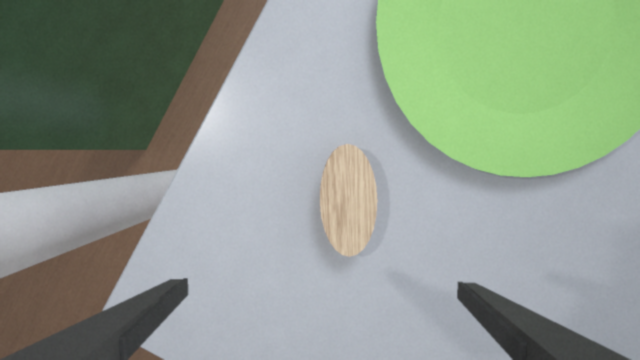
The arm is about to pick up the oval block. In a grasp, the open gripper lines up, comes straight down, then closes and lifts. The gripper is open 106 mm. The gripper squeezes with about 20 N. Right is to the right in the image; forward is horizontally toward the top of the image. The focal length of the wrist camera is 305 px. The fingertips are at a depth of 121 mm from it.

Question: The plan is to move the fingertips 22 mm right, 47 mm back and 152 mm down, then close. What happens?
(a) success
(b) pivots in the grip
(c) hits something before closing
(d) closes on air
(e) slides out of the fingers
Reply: d

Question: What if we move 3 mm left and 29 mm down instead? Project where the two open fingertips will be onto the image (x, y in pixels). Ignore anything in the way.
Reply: [208, 259] and [424, 262]

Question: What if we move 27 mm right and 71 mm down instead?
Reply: [281, 236] and [451, 237]
